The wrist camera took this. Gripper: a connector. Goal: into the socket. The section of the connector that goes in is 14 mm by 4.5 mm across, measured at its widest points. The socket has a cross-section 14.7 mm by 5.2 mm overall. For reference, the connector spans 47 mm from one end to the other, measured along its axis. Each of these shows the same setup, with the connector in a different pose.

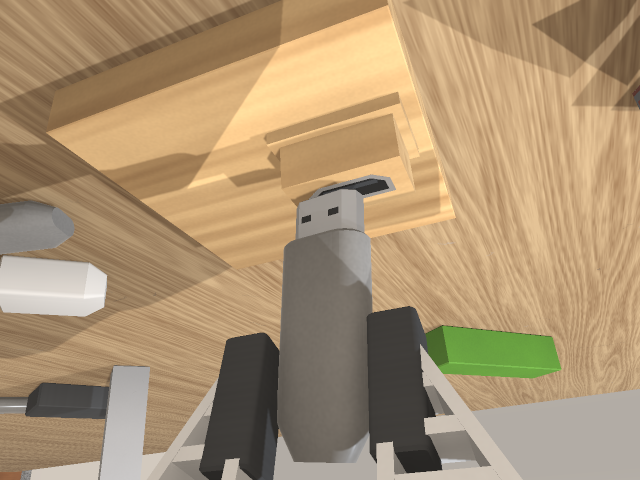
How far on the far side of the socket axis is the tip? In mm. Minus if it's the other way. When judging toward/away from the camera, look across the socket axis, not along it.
-1.4
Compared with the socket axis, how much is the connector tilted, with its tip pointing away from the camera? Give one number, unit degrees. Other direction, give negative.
-4
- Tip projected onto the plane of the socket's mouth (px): (325, 189)

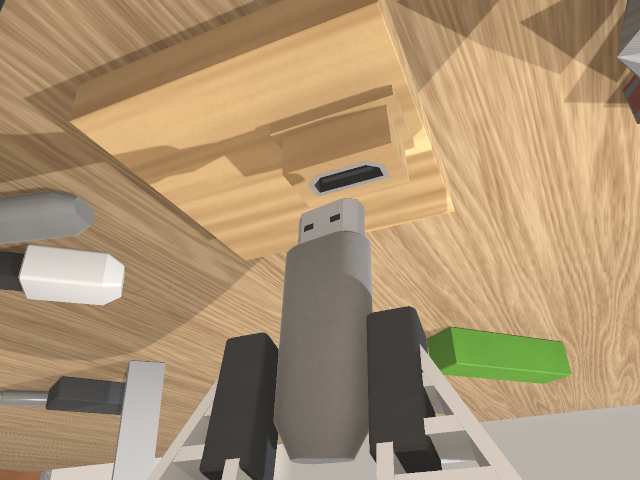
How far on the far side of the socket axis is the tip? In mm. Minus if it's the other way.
-1.2
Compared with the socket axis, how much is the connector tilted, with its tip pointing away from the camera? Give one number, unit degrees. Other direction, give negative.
3
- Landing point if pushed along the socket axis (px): (326, 175)

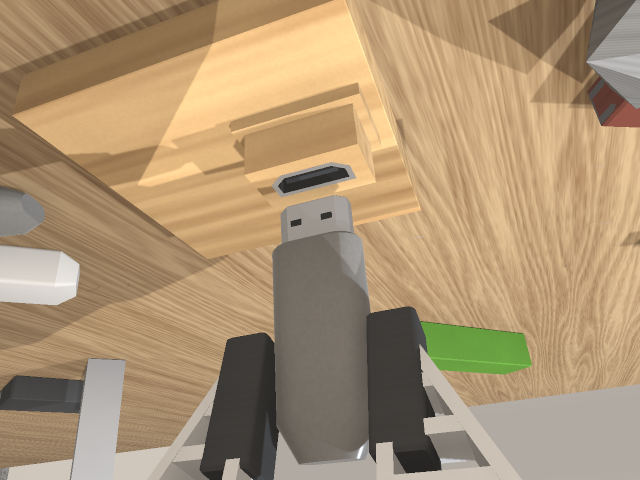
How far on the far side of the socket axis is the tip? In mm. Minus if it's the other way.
0.0
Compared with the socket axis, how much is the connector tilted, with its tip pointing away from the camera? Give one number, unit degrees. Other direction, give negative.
0
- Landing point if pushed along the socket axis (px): (311, 178)

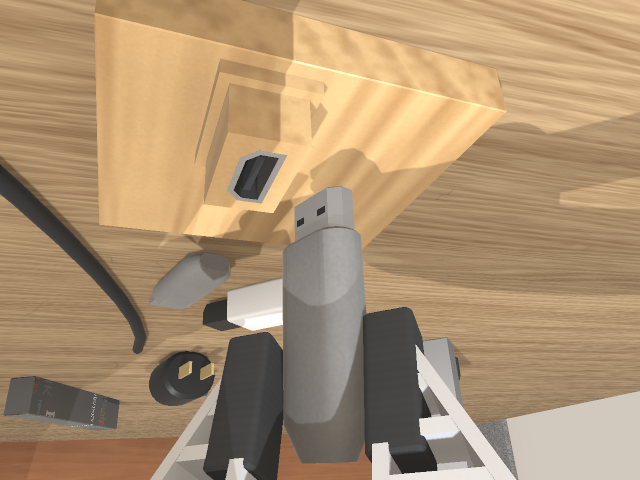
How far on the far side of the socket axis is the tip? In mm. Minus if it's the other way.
7.5
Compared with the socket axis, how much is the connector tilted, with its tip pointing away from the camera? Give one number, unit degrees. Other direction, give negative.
-3
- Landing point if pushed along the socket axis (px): (318, 197)

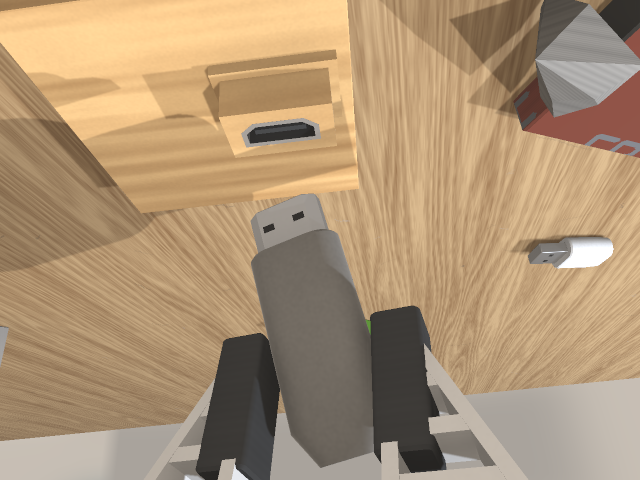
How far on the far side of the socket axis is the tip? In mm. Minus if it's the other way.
-1.7
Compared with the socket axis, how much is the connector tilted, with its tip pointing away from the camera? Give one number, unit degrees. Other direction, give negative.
-2
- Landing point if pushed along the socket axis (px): (279, 127)
